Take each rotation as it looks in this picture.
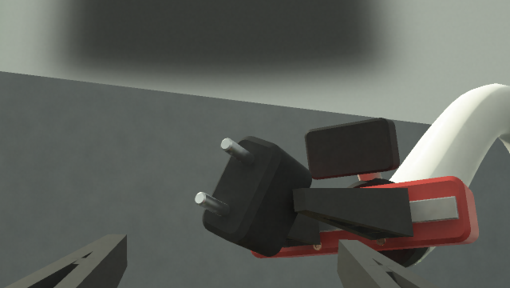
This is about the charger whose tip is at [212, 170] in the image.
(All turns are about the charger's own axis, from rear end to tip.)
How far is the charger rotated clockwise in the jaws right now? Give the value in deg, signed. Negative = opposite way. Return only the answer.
+28
